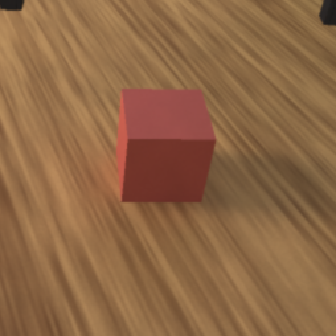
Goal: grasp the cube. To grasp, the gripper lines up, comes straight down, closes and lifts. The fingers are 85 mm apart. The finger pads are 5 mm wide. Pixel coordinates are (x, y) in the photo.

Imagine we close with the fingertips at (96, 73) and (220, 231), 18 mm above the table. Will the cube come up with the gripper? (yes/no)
yes
